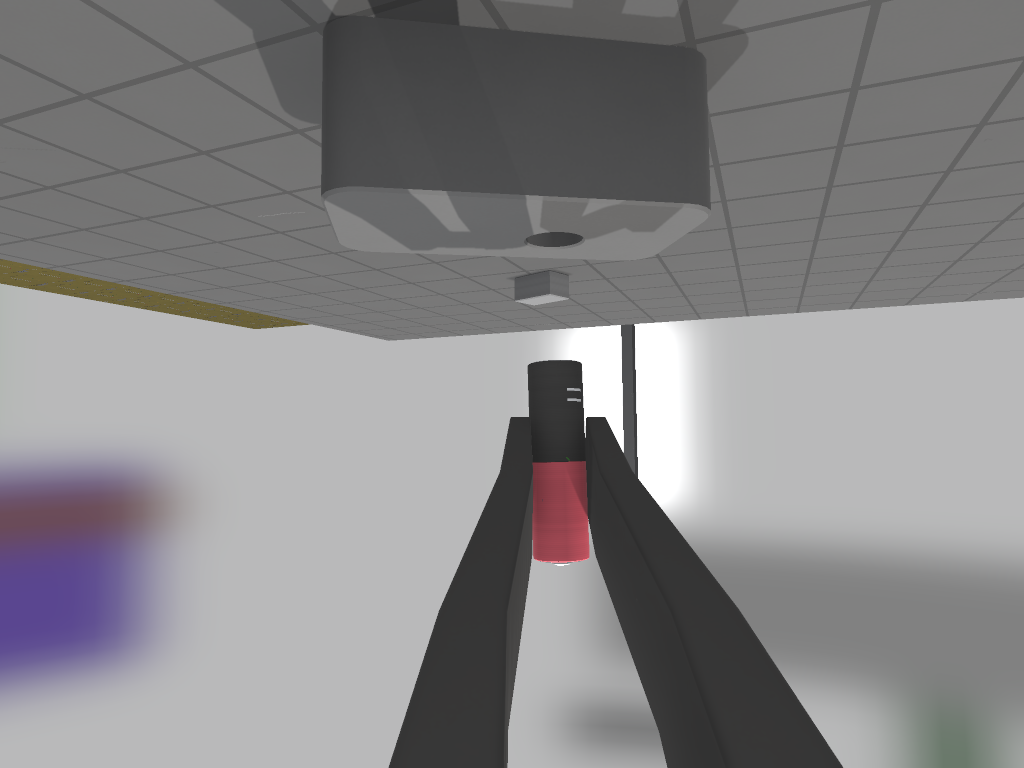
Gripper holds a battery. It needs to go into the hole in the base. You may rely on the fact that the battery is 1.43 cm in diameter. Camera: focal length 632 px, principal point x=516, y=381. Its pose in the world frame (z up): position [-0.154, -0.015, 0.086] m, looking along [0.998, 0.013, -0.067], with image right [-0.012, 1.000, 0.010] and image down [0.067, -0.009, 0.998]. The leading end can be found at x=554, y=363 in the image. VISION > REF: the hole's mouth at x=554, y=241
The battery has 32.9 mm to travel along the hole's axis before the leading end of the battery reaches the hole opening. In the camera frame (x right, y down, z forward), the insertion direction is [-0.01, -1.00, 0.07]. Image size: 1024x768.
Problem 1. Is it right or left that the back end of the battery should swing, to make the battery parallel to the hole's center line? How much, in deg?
left, 1°
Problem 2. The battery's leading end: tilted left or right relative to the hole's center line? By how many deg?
left, 1°
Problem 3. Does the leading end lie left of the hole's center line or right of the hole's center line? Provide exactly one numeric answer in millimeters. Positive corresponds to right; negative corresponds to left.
0
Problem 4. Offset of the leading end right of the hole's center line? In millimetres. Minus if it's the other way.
0
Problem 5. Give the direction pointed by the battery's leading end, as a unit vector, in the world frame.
[0.05, -0.02, -1.00]
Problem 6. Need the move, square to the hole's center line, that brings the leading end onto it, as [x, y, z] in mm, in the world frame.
[0.8, 0.5, 0.0]
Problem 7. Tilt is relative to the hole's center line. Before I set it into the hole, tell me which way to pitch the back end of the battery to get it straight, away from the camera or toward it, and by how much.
Away from the camera by 3°
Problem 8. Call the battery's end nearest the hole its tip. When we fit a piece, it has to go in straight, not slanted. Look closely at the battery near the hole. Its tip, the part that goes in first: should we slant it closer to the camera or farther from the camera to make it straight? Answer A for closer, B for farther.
A
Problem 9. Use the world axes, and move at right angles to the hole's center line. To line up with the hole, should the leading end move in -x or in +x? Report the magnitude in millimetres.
+x, 1 mm
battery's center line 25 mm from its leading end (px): x=558, y=459
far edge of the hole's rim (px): x=554, y=249
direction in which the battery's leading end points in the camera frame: [-0.03, -0.99, 0.12]
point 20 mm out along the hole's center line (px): x=555, y=315
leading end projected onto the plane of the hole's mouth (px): x=552, y=240
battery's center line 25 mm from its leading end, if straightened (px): x=556, y=459
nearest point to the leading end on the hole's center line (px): x=556, y=363
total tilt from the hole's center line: 3°
